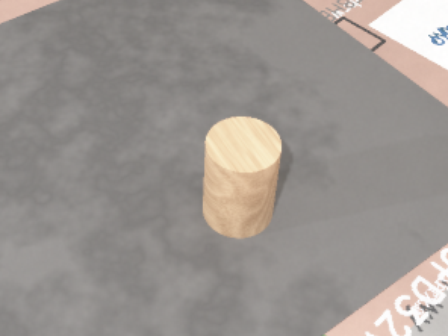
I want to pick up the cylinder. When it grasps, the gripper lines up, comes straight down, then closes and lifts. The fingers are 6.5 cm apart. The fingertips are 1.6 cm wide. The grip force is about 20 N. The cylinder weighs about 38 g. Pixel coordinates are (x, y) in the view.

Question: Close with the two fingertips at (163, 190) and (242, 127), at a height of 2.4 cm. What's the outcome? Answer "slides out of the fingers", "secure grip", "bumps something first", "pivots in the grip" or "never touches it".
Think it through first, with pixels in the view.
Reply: Way in: clear.
The fingers overlap it by 3.0 cm from their tips.
They meet a corner or a slope.
That's too steep for friction to hold.
Answer: slides out of the fingers
